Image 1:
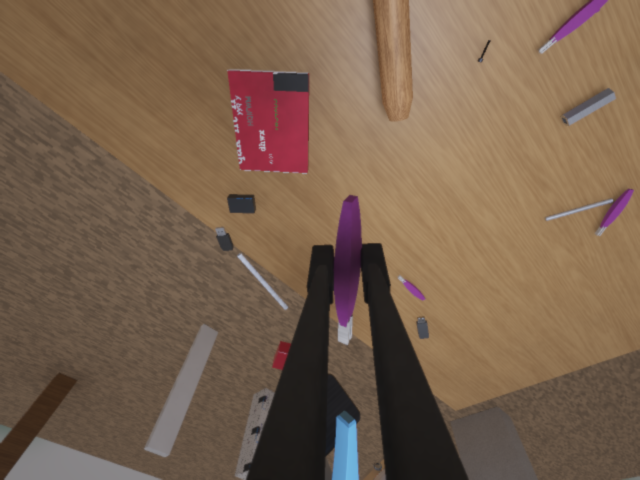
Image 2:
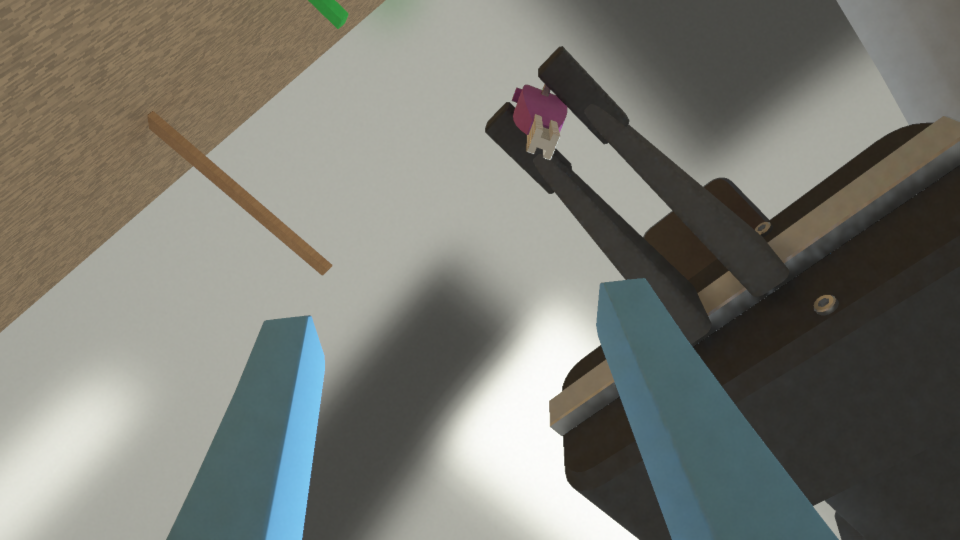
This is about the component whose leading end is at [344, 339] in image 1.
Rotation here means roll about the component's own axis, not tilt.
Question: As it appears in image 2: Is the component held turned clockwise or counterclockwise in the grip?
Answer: Counterclockwise
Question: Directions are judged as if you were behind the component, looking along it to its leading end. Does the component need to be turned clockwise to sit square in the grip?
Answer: No
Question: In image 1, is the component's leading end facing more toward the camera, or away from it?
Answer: Away
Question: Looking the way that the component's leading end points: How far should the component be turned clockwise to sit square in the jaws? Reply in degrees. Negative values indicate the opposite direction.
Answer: -24
